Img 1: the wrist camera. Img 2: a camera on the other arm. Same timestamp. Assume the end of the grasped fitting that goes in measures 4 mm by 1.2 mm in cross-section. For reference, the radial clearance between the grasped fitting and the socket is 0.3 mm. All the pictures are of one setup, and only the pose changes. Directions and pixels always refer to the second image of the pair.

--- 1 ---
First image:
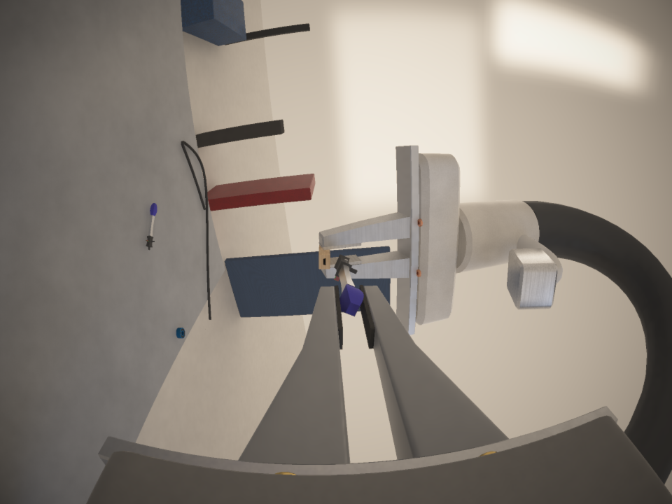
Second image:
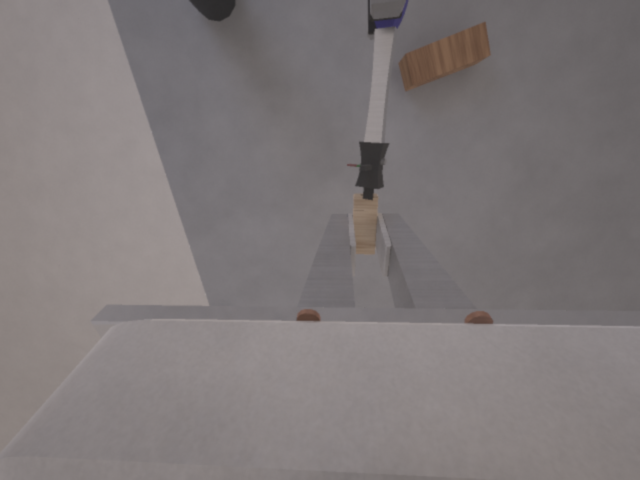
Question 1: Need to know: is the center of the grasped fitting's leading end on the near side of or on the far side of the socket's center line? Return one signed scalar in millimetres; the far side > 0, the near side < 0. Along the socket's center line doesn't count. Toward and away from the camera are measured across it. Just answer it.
-9.8

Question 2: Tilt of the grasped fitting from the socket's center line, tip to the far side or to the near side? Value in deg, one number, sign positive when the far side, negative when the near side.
0

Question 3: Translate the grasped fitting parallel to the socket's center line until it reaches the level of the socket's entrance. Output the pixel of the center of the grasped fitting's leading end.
(368, 200)

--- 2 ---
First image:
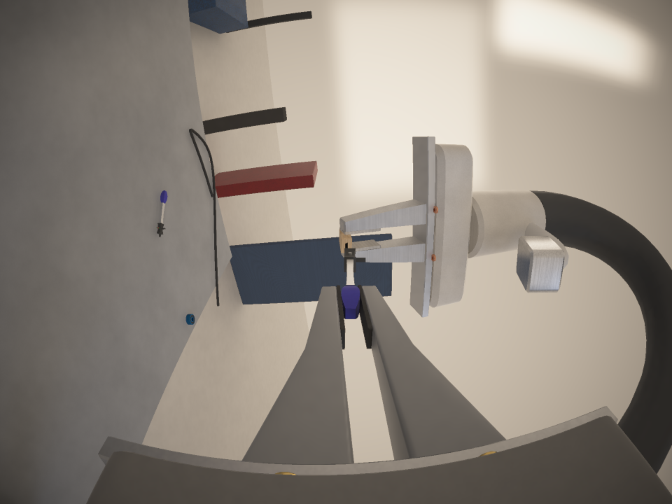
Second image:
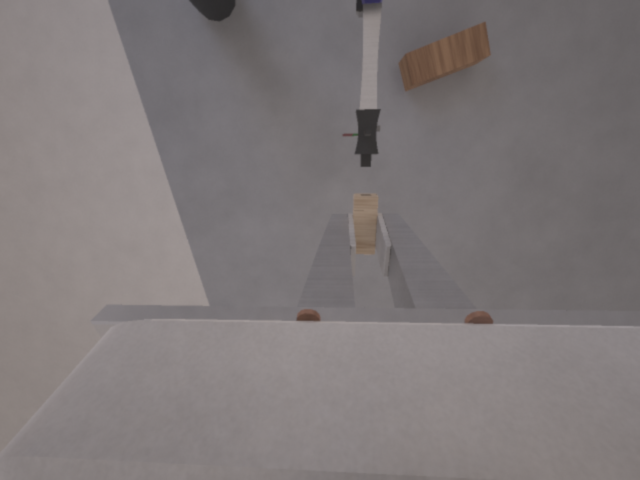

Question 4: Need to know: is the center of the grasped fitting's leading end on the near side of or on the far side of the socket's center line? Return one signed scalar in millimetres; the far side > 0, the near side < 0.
-1.2

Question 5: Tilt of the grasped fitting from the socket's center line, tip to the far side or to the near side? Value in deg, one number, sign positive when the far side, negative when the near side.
-4

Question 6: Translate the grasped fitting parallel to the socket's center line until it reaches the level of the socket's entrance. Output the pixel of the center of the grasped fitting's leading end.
(364, 195)

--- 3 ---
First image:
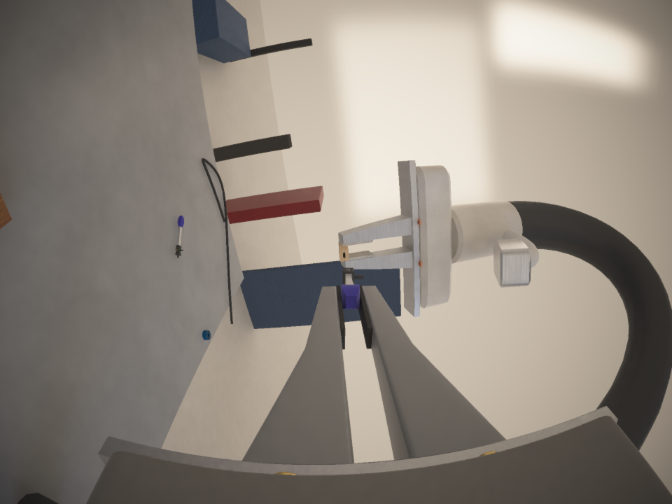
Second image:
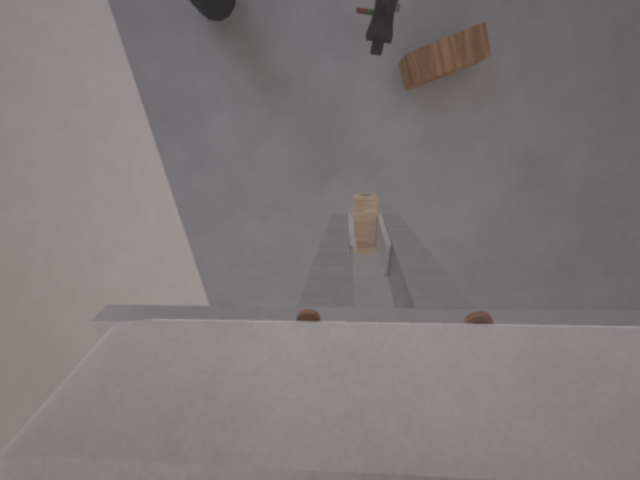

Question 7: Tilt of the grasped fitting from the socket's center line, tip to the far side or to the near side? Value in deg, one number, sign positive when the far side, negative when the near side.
-3

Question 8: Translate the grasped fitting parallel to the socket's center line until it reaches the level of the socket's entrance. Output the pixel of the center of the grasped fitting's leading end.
(368, 194)
